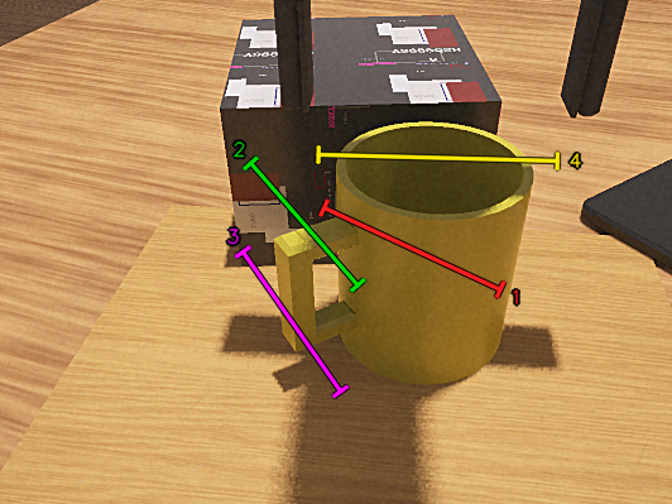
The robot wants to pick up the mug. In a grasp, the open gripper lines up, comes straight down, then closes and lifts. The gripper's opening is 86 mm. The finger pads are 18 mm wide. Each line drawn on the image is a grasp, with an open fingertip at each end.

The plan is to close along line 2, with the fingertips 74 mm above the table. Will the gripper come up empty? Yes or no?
Yes
